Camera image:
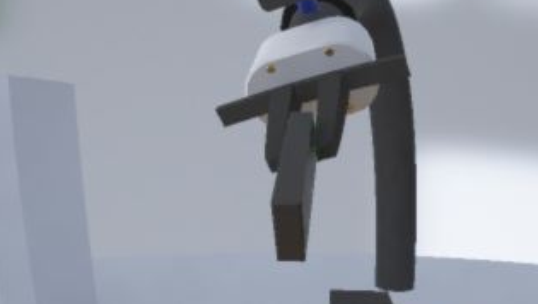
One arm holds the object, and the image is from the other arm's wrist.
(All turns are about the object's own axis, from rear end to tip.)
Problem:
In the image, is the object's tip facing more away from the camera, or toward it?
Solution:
Toward
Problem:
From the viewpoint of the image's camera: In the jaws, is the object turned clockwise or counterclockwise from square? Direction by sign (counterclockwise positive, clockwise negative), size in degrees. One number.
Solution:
-16.3
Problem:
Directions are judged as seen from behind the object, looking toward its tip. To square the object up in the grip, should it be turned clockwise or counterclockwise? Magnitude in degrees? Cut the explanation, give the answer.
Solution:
16.3° clockwise
